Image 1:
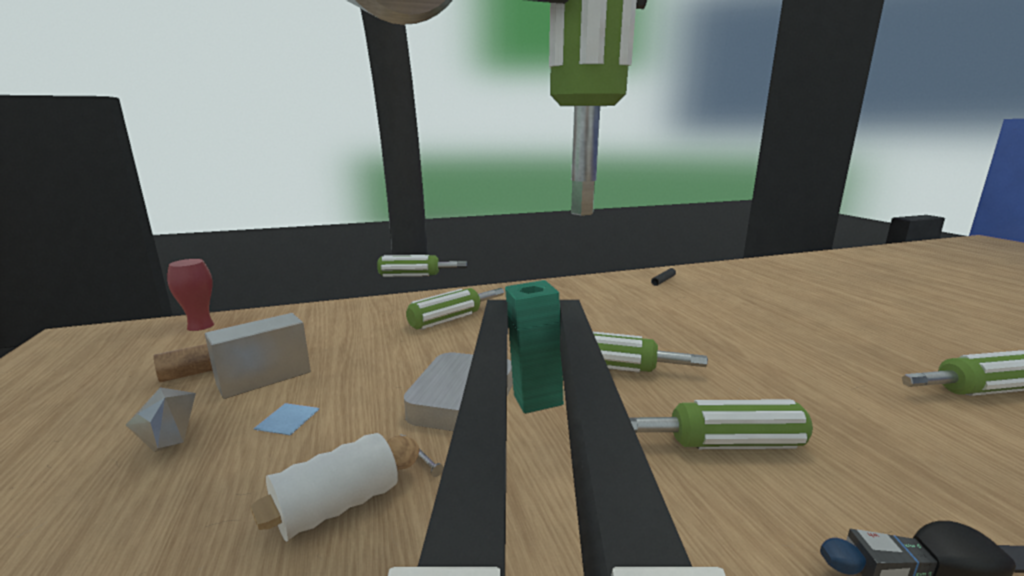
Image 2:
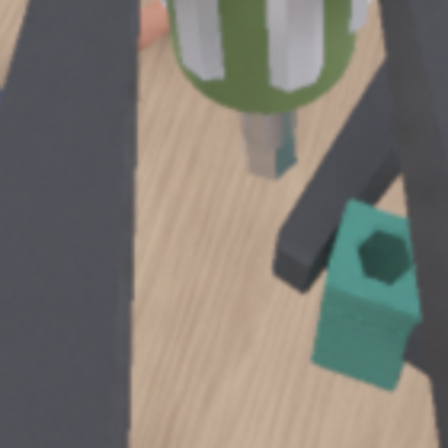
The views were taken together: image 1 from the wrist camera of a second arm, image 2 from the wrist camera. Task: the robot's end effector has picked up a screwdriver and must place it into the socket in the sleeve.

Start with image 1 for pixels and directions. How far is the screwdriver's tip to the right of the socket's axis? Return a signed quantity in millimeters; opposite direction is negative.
+16.5
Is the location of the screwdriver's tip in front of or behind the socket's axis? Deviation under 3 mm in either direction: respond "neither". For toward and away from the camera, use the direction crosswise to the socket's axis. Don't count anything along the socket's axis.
behind
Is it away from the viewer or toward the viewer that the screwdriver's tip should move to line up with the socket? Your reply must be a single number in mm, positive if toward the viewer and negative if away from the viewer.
+6.0
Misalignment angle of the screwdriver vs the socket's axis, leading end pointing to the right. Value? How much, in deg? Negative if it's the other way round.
-4
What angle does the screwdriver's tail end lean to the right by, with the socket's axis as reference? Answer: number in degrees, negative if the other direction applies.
+4
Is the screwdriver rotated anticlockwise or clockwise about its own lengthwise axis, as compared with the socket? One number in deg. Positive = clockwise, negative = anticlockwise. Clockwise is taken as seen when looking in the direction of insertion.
-1
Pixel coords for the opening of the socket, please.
(531, 288)
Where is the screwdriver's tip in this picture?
(582, 213)
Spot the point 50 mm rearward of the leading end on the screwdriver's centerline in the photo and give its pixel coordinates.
(590, 28)
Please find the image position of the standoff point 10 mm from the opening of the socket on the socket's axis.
(529, 257)
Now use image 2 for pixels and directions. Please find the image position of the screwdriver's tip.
(269, 156)
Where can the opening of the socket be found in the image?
(384, 255)
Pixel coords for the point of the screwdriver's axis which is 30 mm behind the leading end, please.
(264, 44)
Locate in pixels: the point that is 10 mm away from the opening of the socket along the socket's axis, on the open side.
(391, 230)
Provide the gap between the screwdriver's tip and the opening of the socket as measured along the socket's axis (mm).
21.4 mm
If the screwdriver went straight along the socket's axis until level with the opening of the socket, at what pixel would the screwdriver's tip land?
(265, 215)
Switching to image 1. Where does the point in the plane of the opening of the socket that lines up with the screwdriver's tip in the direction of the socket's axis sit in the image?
(583, 279)
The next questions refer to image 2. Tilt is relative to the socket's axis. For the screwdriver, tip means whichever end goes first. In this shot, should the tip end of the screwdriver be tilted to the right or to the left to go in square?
It should be tilted to the left.
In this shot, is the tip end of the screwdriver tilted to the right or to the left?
It's tilted to the right.
